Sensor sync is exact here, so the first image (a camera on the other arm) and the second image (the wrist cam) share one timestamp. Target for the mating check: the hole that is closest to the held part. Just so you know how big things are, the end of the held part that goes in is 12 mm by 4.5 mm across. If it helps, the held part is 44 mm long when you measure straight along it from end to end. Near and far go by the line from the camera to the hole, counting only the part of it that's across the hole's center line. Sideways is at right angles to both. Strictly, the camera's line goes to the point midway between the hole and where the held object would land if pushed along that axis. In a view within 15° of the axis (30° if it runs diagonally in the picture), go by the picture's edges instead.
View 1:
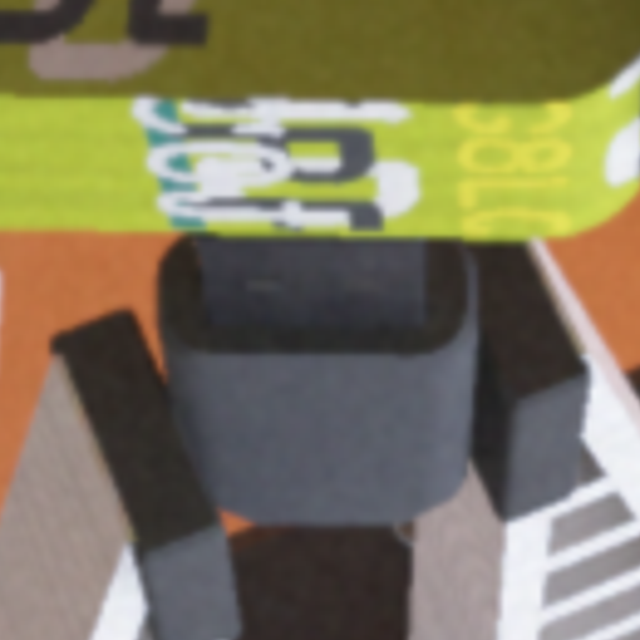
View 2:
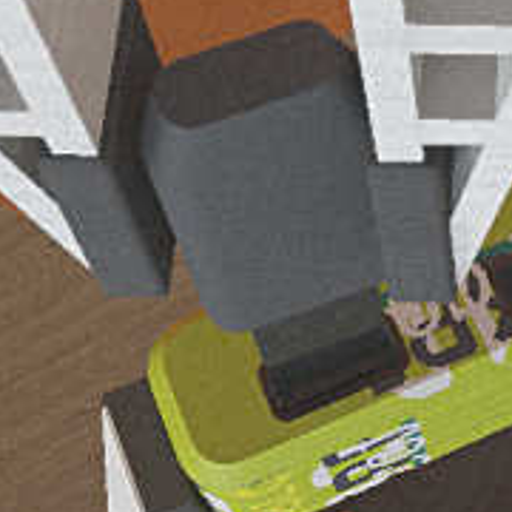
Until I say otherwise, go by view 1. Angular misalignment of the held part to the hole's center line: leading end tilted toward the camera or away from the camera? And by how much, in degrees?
toward, 1 degree
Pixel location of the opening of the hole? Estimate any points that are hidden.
(297, 113)
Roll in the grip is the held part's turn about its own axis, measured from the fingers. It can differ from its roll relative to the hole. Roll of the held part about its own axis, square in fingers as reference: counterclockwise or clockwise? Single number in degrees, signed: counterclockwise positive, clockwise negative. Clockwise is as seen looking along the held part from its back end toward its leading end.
24
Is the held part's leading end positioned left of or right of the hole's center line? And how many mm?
0 mm
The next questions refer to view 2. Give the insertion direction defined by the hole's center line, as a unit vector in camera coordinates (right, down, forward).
[0.05, 0.43, 0.90]
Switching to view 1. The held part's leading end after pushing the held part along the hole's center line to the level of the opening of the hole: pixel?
(296, 114)
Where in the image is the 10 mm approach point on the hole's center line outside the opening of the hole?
(312, 198)
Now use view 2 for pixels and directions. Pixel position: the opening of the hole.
(334, 366)
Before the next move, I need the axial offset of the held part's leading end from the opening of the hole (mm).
10 mm
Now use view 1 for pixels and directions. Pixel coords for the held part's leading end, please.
(311, 200)
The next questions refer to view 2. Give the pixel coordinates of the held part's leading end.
(318, 326)
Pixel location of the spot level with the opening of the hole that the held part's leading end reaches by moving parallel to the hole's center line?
(334, 366)
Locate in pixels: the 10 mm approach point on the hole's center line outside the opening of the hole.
(317, 326)
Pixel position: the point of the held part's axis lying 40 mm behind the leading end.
(254, 100)
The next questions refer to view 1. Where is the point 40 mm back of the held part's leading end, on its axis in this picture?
(326, 460)
